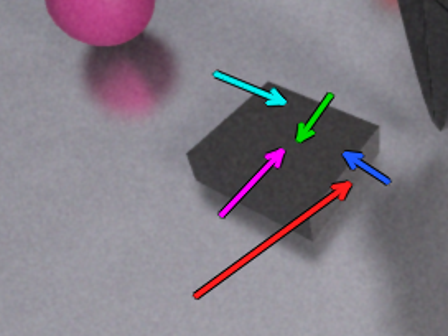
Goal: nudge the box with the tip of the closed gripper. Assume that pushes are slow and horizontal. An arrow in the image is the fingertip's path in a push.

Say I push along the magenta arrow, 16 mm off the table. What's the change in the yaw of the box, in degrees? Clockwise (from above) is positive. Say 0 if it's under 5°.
0
